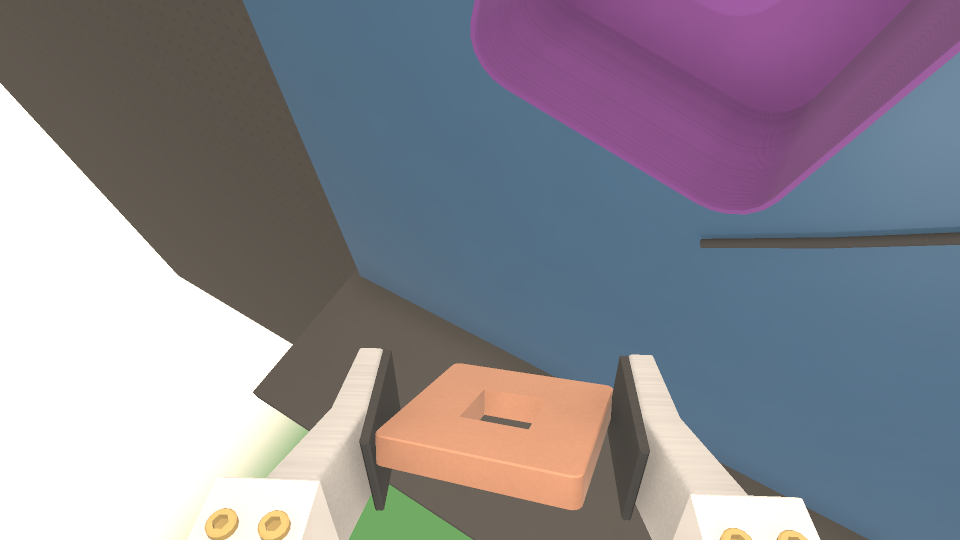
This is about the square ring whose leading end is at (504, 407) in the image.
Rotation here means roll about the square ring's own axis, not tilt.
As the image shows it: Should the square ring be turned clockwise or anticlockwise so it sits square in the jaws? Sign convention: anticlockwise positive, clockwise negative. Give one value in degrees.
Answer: +18
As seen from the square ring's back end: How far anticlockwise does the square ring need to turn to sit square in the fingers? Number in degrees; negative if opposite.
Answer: -18
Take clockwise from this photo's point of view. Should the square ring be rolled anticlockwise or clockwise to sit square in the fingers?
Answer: anticlockwise
